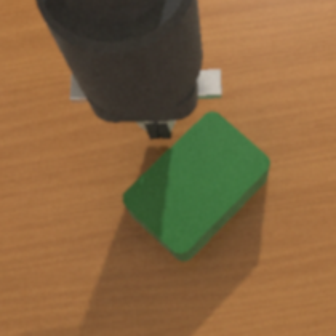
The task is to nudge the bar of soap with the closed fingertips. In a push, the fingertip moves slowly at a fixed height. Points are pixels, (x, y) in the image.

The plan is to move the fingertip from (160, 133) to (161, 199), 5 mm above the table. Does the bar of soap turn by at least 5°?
Yes

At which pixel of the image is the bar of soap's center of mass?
(198, 186)

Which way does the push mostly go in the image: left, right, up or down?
down
